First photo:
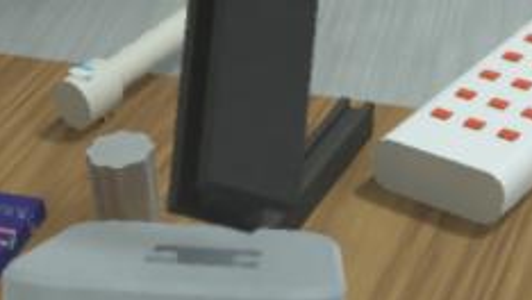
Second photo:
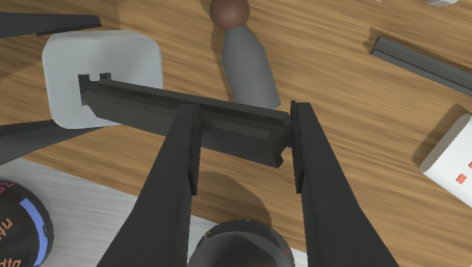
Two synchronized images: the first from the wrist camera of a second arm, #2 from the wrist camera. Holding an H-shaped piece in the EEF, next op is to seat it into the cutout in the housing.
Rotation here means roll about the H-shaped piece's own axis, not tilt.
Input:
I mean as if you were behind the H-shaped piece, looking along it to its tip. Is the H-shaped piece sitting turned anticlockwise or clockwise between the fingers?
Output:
Anticlockwise
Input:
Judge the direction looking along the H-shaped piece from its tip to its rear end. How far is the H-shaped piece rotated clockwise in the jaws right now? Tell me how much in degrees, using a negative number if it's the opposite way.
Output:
29
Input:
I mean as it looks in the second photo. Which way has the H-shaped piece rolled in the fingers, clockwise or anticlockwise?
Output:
Anticlockwise
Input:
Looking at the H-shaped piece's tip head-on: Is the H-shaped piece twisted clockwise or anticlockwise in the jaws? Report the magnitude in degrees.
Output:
29 degrees clockwise
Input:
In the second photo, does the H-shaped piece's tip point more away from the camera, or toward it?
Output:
Away
